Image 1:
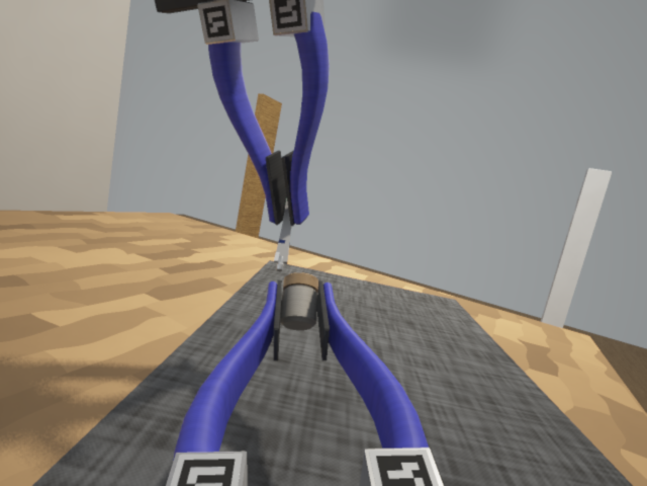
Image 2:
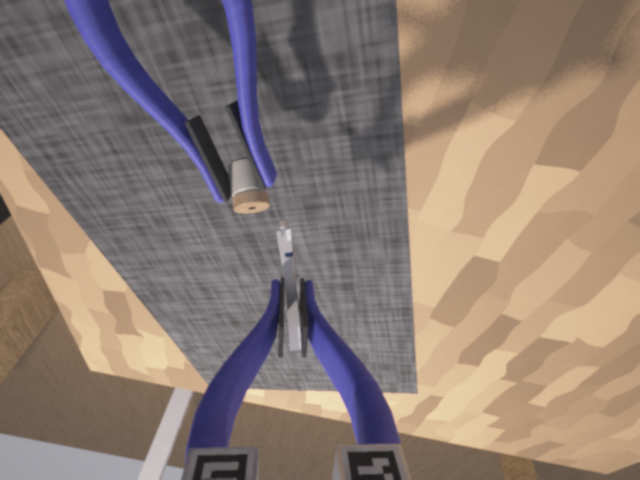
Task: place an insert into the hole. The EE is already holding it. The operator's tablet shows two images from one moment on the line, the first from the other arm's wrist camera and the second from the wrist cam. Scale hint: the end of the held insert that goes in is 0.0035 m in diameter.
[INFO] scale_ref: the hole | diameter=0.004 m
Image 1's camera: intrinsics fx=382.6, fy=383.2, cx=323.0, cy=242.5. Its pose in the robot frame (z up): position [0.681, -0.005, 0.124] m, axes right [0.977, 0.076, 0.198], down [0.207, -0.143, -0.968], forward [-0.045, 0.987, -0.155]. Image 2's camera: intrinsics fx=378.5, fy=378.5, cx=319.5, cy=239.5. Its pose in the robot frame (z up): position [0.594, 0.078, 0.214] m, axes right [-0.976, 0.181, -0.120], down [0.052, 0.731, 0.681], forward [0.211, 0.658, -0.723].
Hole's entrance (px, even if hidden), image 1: [301, 280]
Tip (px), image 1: [279, 270]
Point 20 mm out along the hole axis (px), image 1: [304, 246]
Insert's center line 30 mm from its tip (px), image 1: [287, 223]
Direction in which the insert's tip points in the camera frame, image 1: [-0.09, 0.85, -0.51]
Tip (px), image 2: [282, 221]
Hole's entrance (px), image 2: [252, 208]
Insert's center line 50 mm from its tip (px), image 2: [294, 322]
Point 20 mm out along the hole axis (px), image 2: [258, 247]
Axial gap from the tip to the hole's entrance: 8.2 mm
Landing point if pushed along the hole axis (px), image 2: [280, 205]
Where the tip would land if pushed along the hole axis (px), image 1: [277, 284]

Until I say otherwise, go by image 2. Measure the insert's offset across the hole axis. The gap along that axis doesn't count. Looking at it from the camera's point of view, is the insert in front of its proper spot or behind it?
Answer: behind

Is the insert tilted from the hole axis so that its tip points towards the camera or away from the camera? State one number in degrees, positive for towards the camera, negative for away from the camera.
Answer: 1.0

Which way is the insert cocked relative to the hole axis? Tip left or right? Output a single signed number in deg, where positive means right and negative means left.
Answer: 2.7

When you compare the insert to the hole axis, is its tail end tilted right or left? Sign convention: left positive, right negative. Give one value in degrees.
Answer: 2.7

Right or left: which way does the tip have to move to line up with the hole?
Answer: Left

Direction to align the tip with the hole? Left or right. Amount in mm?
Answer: Left, 13.8 mm
